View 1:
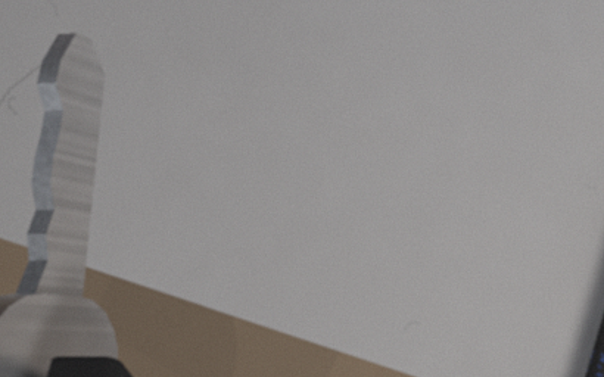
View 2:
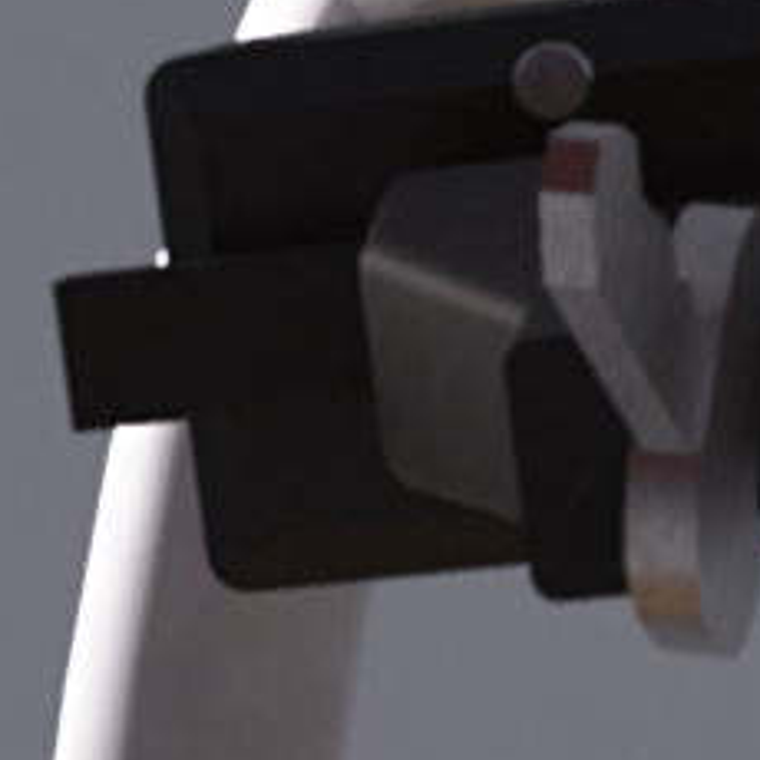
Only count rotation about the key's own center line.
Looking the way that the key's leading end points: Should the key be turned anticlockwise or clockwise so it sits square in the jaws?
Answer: clockwise
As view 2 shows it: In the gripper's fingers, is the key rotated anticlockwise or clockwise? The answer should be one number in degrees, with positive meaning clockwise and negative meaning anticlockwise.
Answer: 12
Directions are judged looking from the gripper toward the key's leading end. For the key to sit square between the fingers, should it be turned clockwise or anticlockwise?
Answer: clockwise
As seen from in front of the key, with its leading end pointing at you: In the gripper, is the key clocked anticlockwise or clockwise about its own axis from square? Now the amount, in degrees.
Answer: 12° clockwise
